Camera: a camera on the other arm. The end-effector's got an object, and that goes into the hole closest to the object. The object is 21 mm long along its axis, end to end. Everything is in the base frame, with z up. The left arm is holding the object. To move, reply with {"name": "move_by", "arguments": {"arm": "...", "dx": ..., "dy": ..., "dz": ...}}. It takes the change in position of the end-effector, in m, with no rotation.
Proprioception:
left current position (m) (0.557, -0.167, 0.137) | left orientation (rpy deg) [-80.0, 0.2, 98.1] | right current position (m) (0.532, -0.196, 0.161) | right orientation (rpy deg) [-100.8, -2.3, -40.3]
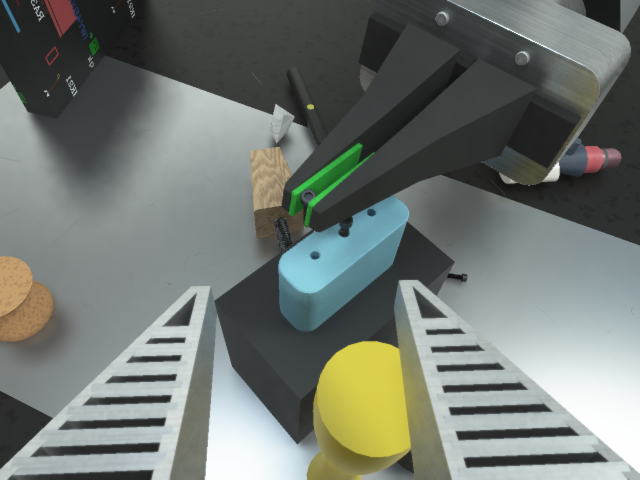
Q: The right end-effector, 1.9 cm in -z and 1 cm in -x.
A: {"name": "move_by", "arguments": {"arm": "right", "dx": -0.010, "dy": 0.000, "dz": -0.019}}
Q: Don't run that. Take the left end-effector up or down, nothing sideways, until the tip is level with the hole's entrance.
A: {"name": "move_by", "arguments": {"arm": "left", "dx": 0.000, "dy": 0.000, "dz": -0.012}}
